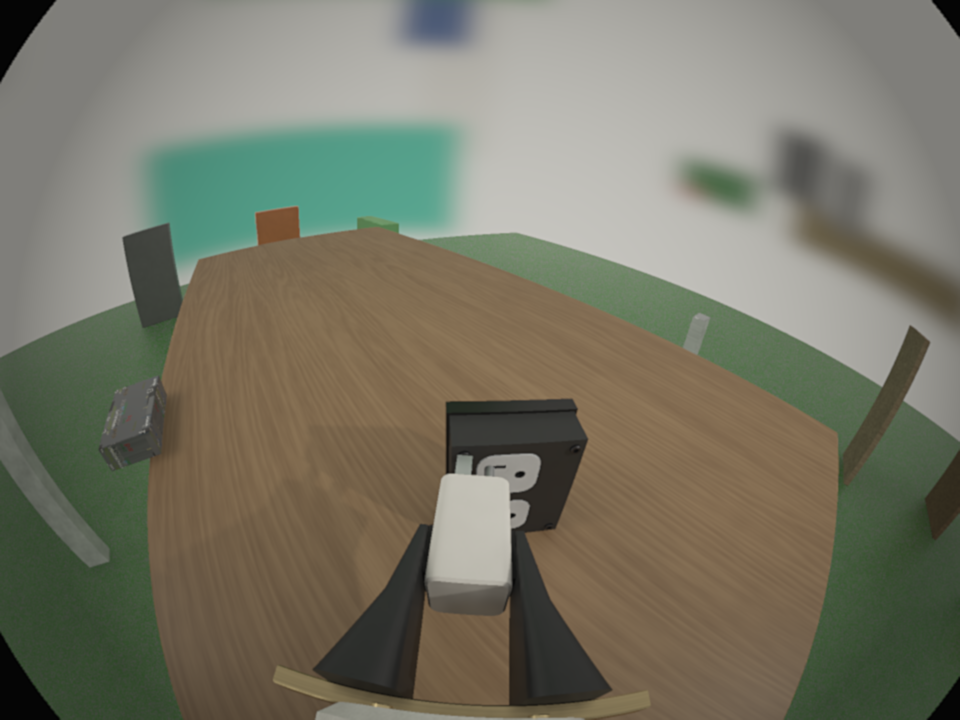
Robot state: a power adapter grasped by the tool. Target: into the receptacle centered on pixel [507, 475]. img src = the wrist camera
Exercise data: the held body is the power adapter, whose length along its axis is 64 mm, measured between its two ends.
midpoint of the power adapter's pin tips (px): [476, 467]
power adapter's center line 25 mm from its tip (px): [473, 511]
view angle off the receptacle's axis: 50.5°
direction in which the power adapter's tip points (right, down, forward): [0.01, -0.45, 0.90]
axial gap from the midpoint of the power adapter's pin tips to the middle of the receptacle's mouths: 3.6 mm
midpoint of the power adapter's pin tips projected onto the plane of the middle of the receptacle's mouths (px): [475, 461]
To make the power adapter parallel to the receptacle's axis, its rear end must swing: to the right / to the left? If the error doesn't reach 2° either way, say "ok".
right
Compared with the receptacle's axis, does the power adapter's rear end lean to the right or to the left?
left
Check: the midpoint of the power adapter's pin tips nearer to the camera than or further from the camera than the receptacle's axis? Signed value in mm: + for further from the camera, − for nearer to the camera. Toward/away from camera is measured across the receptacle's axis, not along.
-13.8
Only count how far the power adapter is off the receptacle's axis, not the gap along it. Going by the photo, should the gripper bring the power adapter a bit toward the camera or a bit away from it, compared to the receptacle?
A bit away from the camera, 13.8 mm.
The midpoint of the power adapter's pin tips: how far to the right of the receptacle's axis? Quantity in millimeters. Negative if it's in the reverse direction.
-13.5
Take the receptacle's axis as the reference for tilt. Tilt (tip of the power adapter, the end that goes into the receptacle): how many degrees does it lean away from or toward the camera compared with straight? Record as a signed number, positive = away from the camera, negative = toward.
4.9°
